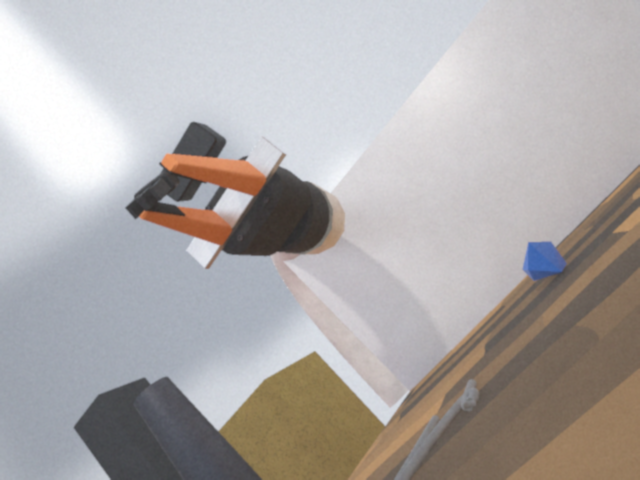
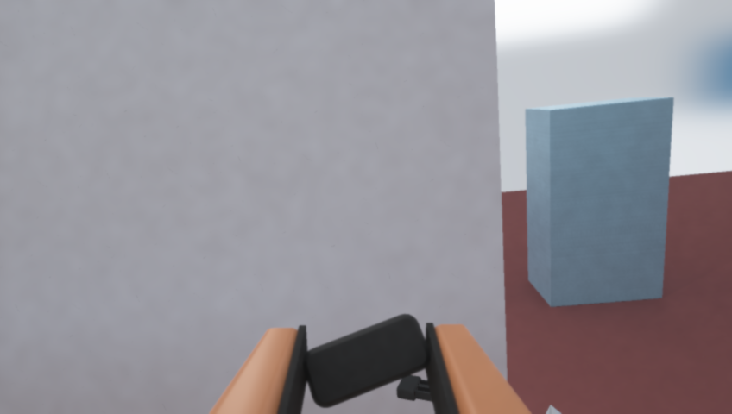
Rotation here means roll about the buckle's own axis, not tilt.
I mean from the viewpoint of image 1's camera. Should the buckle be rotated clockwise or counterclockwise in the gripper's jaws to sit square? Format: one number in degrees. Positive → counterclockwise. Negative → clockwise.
19
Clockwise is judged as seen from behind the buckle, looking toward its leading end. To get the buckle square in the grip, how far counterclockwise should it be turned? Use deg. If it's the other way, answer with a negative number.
-19
